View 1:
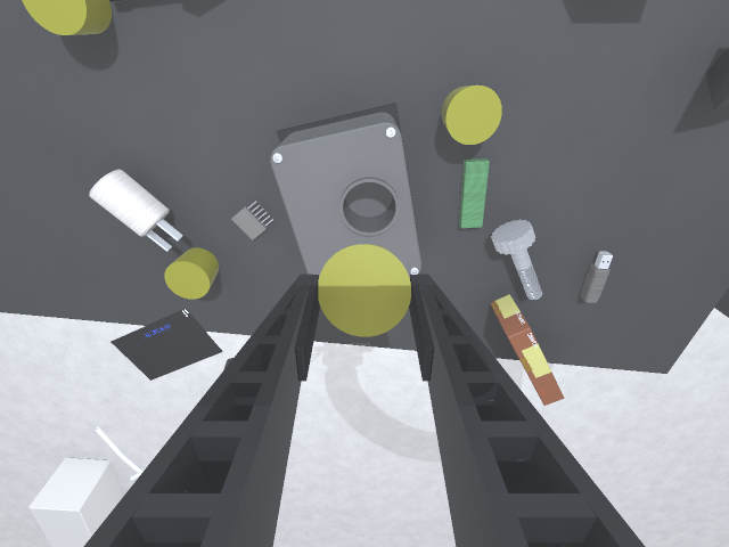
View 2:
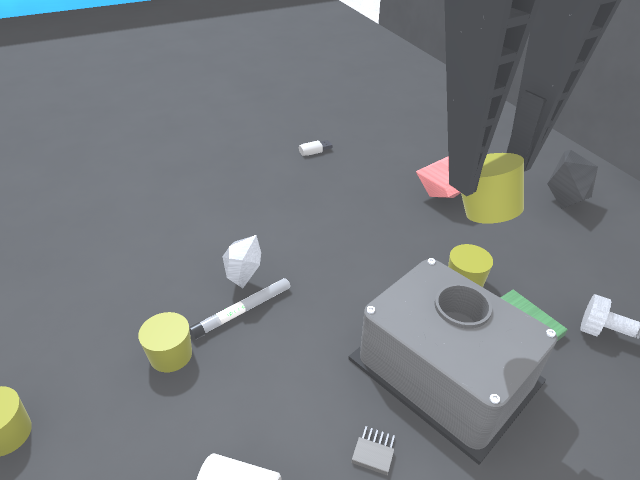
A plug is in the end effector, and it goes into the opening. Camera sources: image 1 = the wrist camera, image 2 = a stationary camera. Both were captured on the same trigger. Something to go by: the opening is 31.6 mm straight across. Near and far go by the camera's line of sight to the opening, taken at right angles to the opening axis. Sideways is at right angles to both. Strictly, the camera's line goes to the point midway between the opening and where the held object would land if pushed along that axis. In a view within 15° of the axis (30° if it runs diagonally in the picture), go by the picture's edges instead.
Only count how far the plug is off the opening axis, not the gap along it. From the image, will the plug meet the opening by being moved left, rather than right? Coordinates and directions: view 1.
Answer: No
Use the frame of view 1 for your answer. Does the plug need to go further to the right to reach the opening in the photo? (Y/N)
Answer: Y
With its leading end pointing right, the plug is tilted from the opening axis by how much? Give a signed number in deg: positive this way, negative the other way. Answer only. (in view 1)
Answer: 4
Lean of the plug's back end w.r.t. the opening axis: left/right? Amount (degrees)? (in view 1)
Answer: left, 4°
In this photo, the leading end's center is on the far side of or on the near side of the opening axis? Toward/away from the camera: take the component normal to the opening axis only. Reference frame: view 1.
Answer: far side
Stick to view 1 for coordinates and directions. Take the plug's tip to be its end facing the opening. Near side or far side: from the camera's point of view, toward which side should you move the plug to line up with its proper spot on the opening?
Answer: Near side
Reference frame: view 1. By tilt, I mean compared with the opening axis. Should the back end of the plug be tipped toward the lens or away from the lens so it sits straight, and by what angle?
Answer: Away from the lens, 21°
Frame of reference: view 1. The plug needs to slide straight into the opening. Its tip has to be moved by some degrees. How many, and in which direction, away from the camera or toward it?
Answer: 21 degrees, toward the camera.
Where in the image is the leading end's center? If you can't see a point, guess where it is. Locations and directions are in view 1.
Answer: [368, 278]
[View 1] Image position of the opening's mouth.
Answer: [369, 208]
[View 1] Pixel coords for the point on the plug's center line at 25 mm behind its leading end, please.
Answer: [364, 290]
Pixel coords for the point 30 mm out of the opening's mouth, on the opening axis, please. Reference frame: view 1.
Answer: [370, 228]
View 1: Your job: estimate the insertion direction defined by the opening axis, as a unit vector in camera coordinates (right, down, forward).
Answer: [0.00, -0.50, 0.87]
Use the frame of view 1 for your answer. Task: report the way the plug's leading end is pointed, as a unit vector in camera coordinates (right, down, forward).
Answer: [0.08, -0.15, 0.99]
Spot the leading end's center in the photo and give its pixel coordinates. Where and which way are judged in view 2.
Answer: [494, 210]
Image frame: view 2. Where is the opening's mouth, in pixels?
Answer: [463, 303]
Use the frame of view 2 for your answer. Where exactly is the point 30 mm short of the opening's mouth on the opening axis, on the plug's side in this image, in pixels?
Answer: [473, 269]
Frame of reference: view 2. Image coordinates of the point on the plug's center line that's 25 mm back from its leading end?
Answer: [489, 167]
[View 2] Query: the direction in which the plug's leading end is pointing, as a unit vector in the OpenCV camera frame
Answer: [0.25, 0.87, 0.42]
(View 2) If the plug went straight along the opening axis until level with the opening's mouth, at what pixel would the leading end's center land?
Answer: [465, 307]
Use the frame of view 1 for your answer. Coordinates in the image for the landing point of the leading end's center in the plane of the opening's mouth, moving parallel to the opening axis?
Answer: [367, 213]
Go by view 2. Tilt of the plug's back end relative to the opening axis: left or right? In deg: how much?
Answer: left, 20°
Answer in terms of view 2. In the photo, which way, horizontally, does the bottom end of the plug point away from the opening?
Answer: Right
